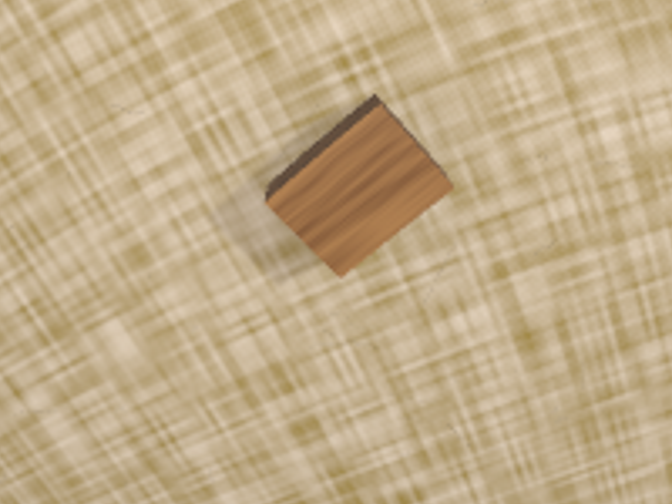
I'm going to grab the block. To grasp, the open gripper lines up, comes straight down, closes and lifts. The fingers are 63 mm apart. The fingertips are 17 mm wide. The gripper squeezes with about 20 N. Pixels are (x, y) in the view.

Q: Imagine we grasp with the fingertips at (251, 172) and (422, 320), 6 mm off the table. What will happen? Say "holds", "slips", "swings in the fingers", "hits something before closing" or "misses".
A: holds
